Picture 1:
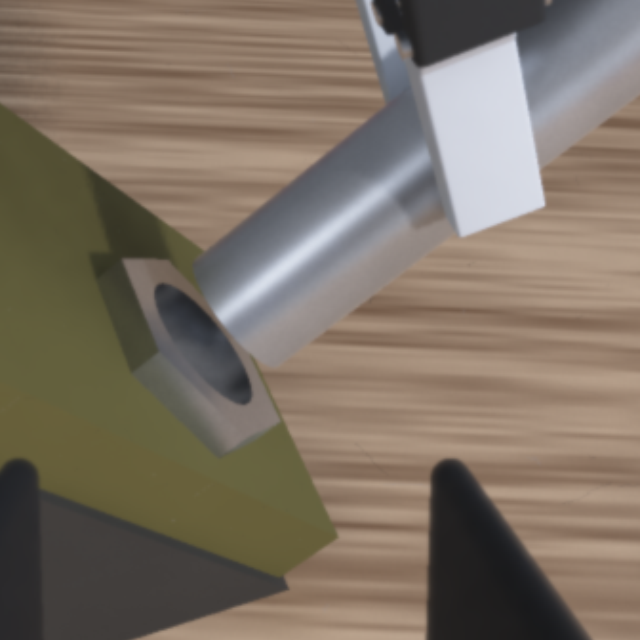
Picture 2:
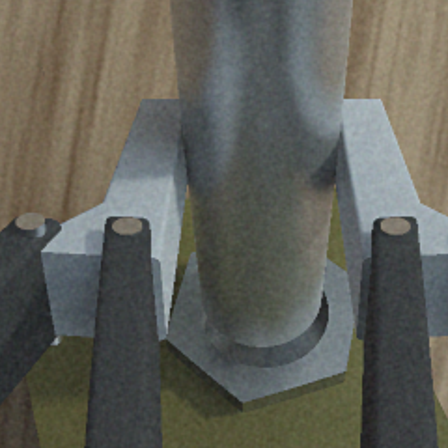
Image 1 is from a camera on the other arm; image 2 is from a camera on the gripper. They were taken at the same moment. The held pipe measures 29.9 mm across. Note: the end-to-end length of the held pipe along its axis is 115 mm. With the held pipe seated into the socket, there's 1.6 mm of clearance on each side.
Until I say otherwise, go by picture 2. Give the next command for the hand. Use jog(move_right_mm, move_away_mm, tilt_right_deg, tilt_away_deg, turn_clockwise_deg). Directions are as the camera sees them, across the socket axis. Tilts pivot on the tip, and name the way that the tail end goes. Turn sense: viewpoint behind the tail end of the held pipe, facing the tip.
jog(0.9, 0.5, 0, 0, 0)
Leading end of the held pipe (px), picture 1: x=237, y=312
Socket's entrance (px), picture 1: x=204, y=343
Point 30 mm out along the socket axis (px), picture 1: x=309, y=261
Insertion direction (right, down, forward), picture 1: [-0.76, 0.59, 0.27]
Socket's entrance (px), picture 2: x=264, y=310
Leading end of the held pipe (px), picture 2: x=261, y=294
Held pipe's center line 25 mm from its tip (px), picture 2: x=261, y=243
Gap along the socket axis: 10.3 mm
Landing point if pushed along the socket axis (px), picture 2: x=261, y=312
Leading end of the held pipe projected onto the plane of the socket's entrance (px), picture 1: x=202, y=339
